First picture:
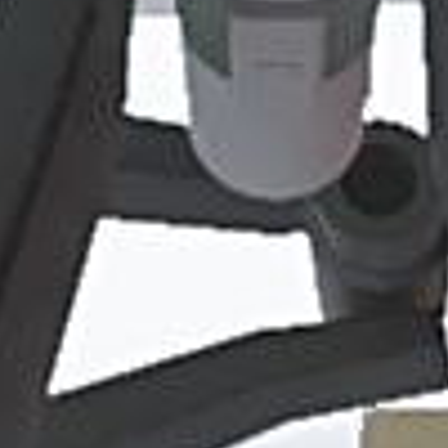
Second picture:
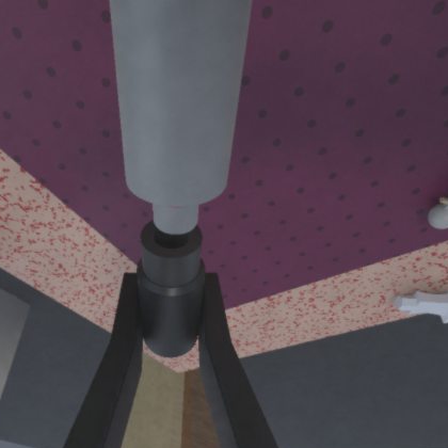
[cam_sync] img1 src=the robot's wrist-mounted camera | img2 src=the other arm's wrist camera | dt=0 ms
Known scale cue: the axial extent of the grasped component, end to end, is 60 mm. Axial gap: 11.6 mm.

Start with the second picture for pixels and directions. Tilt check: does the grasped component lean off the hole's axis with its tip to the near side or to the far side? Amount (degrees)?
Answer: 4 deg to the near side
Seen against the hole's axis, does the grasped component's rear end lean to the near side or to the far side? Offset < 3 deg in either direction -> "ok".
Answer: Far side
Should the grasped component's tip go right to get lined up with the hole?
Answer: No
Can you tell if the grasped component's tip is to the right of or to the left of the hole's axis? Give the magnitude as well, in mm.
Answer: 0.7 mm right
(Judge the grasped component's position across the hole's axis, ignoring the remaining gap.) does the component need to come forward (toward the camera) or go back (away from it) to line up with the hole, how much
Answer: back, 9.4 mm
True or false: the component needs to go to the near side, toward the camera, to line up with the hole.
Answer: False
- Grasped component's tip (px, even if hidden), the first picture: [275, 148]
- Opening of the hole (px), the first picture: [379, 179]
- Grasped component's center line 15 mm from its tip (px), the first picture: [276, 80]
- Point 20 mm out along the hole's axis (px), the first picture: [376, 97]
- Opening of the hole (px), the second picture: [171, 235]
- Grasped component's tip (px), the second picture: [175, 221]
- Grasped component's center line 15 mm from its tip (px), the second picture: [177, 129]
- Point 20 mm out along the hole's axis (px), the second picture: [172, 143]
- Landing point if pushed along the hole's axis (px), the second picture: [174, 268]
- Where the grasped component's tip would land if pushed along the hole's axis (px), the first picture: [284, 192]
